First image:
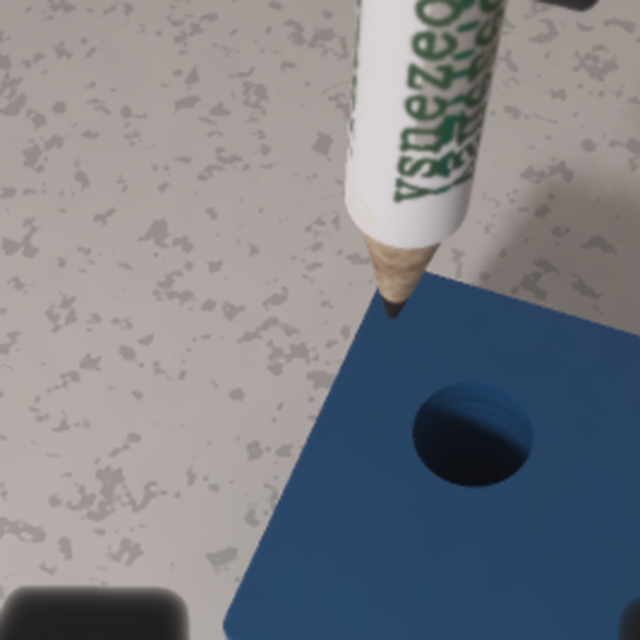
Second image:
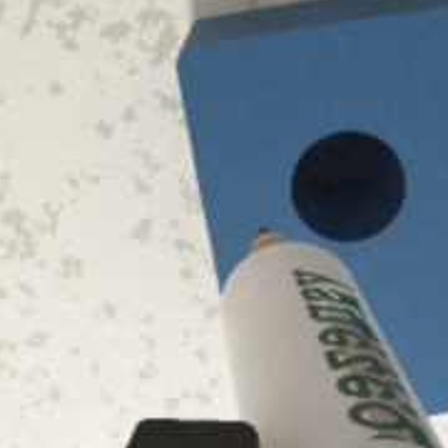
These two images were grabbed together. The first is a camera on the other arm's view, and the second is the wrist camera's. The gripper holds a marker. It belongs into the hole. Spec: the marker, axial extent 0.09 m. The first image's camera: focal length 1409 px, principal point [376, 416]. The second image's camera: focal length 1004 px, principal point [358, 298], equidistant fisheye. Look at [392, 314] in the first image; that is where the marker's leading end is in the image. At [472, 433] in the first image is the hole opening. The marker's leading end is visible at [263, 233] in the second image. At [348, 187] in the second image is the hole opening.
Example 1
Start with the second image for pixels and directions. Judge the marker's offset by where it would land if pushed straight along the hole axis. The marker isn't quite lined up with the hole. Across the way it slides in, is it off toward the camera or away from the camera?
toward
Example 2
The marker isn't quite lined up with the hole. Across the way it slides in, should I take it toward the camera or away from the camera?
away
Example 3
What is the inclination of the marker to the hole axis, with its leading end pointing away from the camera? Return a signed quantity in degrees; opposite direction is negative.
-1
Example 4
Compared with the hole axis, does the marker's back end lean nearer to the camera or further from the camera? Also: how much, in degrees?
Further, 1 degree
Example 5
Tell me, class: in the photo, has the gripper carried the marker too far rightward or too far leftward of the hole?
It has carried it too far leftward.
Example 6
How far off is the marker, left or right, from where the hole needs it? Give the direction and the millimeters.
15.1 mm left
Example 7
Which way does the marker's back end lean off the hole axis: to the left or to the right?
Right
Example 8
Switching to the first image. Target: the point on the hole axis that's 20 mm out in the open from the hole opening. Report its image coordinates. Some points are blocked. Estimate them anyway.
[479, 369]
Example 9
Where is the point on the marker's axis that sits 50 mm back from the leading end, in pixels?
[419, 100]
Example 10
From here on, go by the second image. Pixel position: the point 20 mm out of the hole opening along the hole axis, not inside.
[362, 221]
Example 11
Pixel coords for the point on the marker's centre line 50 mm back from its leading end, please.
[314, 378]
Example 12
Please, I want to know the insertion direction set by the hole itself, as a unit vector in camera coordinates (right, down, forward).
[-0.12, -0.37, 0.92]
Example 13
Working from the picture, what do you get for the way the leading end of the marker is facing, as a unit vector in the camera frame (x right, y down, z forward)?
[-0.19, -0.37, 0.91]
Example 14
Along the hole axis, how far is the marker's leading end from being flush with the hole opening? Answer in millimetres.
24.3 mm
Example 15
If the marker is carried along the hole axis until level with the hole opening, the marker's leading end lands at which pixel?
[260, 190]
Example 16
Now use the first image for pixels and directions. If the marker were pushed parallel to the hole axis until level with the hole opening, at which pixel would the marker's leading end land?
[392, 395]
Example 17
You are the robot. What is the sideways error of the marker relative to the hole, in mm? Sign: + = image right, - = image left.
-14.0 mm
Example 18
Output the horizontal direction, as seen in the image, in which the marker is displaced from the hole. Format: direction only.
left
